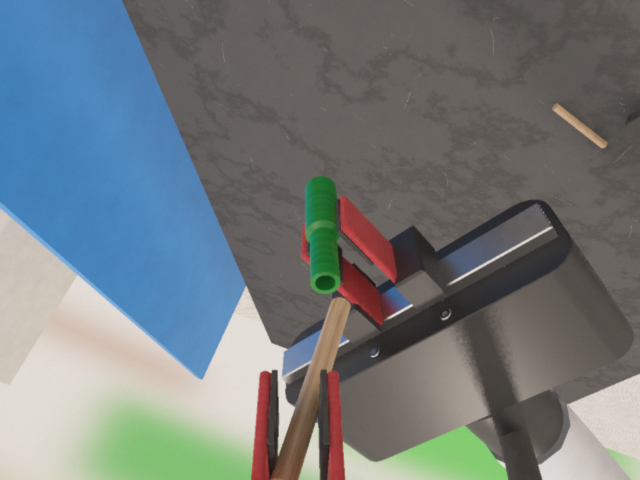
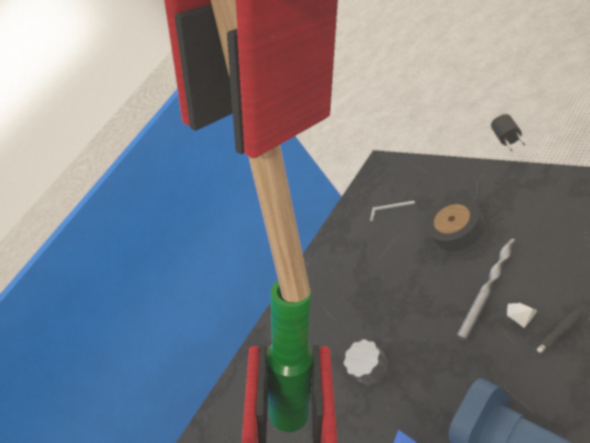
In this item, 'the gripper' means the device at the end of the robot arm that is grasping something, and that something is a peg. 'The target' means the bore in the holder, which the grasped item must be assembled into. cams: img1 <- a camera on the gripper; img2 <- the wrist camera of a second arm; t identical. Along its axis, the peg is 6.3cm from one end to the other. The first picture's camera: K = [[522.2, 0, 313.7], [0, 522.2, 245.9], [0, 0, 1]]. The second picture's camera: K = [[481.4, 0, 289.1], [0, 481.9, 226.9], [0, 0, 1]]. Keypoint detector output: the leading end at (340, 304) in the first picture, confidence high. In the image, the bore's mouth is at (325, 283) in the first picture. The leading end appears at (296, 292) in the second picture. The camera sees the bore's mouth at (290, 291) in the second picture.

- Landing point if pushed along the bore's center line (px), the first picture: (339, 291)
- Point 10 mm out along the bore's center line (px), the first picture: (326, 304)
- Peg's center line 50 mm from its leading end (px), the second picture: (245, 68)
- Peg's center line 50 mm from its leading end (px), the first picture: (298, 437)
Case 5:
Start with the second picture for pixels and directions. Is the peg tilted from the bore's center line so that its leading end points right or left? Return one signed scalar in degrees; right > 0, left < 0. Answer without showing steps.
11
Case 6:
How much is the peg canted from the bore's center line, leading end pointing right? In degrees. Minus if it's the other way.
11
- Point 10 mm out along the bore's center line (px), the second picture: (290, 262)
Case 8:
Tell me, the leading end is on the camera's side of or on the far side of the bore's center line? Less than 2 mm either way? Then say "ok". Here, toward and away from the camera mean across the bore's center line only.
Camera's side
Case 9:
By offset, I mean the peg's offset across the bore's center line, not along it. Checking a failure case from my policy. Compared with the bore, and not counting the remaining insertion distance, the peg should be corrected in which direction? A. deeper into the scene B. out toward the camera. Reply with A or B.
A
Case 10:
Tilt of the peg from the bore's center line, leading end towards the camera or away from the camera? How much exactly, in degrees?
Towards, 11 degrees
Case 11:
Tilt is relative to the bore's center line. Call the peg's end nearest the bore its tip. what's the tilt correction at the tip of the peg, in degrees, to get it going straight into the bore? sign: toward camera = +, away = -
-11°
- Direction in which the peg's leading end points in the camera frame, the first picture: [0.26, -0.58, 0.77]
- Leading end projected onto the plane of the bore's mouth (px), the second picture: (295, 310)
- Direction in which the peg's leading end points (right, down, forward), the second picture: [0.18, 0.86, 0.48]
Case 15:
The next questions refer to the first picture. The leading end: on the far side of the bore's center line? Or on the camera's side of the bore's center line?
Far side
